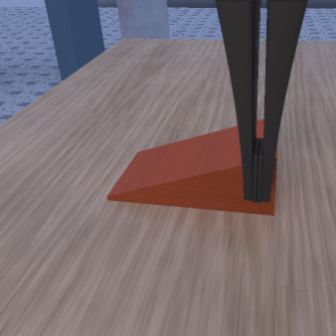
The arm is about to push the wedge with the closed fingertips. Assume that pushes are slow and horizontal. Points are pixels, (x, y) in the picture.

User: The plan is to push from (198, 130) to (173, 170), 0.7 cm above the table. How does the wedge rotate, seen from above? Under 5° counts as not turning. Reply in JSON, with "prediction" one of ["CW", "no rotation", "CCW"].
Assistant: {"prediction": "CCW"}

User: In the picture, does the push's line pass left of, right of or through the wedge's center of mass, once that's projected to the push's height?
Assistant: Left of it

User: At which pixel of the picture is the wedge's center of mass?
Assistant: (218, 166)
